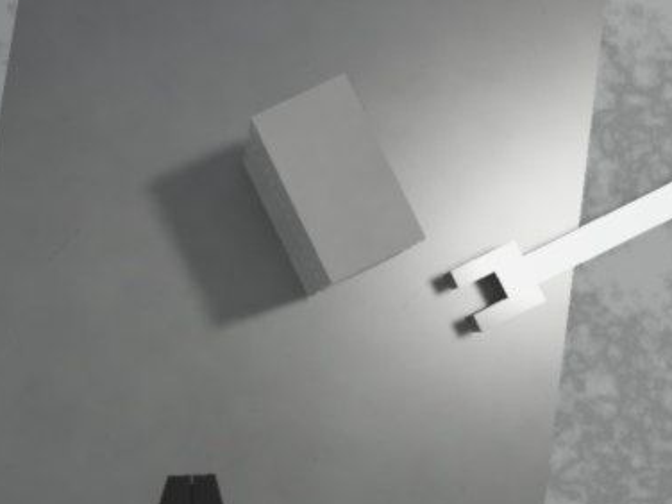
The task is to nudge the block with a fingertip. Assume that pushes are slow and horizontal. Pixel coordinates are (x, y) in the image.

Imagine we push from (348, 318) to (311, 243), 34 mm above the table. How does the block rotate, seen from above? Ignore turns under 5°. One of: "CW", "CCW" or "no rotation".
CW

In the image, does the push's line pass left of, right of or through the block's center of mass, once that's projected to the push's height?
Left of it

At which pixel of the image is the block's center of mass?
(324, 196)

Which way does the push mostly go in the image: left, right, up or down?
up
